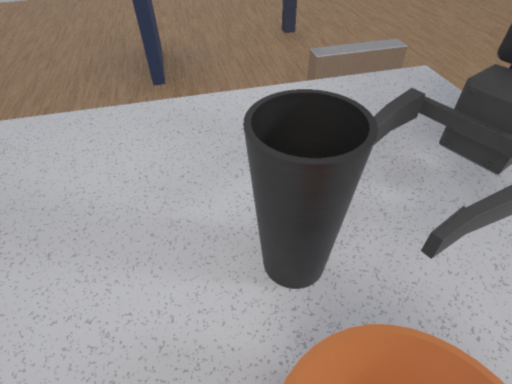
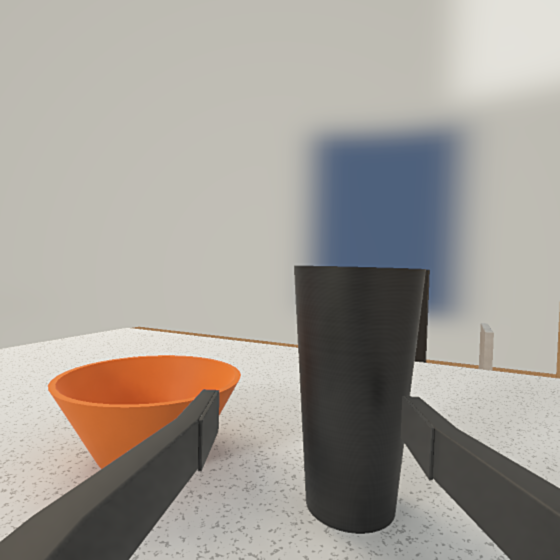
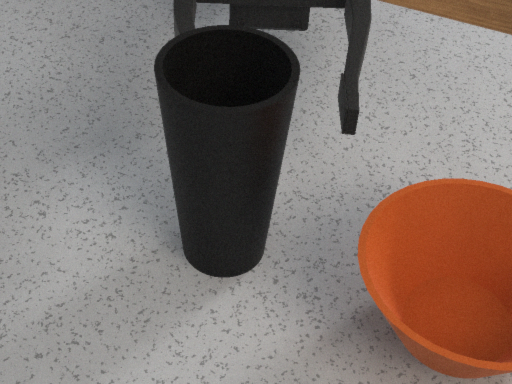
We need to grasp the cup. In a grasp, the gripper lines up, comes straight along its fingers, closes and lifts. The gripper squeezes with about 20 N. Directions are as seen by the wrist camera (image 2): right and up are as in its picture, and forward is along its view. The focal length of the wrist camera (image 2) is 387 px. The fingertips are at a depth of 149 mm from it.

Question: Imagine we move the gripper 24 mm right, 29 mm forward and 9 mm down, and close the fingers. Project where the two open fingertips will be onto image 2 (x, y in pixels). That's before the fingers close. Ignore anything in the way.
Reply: (280, 408) and (433, 414)

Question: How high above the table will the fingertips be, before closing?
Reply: 47 mm

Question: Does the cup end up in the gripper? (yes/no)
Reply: yes
